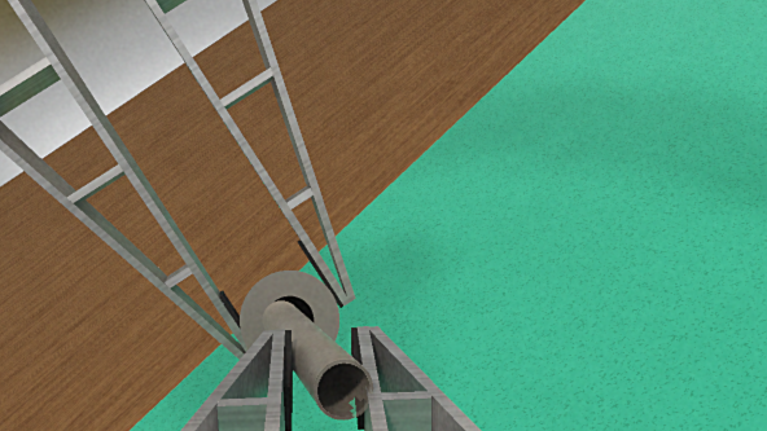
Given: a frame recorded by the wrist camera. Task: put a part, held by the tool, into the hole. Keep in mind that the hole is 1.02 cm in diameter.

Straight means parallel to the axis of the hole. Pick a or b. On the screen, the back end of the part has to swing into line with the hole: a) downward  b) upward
b
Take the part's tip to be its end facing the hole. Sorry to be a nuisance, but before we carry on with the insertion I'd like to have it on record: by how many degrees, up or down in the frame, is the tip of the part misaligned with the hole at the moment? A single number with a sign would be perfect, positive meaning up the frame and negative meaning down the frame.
+5.3°
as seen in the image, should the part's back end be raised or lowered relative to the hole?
it should be raised.
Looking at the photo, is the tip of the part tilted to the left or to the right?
To the left.
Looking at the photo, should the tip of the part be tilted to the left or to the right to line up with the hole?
To the right.
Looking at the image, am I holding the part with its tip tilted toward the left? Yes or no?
Yes
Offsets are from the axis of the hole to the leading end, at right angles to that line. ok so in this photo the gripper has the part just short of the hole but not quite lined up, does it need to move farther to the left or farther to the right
farther to the right
